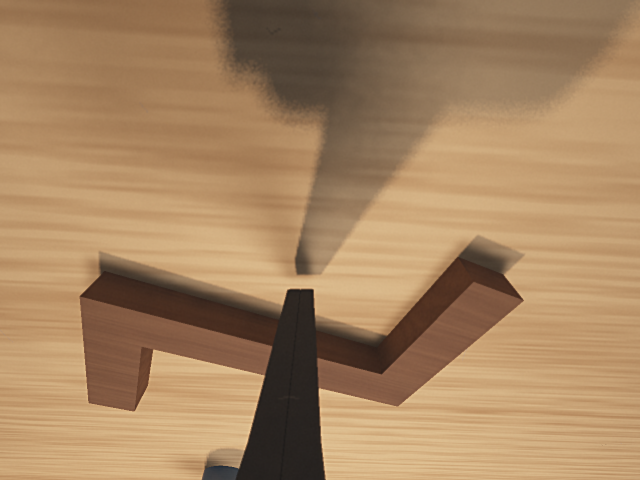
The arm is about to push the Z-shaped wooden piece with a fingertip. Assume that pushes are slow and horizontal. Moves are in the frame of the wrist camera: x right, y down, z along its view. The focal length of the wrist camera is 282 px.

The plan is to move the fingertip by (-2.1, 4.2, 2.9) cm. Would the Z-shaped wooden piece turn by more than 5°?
No

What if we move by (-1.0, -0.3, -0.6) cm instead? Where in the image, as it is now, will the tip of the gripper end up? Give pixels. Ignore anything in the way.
(273, 289)

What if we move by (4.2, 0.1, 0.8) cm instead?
(400, 293)

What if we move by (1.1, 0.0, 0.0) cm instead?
(328, 294)

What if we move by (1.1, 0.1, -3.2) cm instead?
(333, 317)

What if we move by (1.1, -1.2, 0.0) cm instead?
(328, 265)
